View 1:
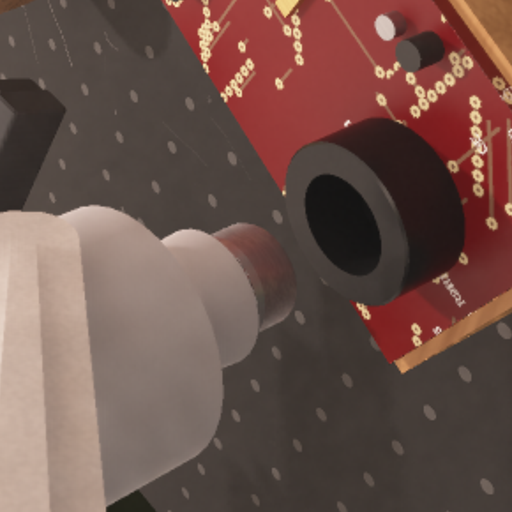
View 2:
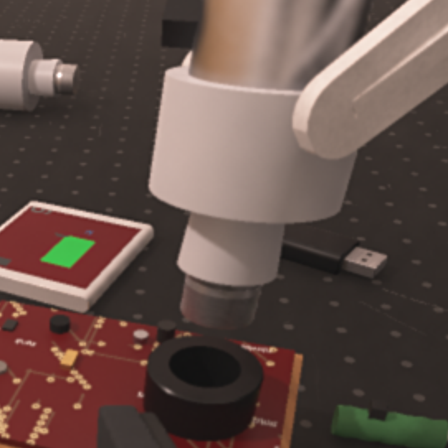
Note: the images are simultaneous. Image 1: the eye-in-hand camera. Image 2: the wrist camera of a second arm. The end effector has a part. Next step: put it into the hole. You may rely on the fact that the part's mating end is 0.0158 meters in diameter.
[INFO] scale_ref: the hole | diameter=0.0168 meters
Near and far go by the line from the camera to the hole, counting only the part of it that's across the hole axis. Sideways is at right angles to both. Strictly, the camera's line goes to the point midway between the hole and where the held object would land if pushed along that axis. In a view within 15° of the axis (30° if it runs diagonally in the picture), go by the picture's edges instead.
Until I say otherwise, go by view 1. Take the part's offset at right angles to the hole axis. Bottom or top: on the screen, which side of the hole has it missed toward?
bottom

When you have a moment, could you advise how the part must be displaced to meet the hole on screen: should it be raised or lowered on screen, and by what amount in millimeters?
Raised, 0.9 mm

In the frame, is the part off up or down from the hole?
down

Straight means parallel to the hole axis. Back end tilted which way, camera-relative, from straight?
Toward the camera.

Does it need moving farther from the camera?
No.
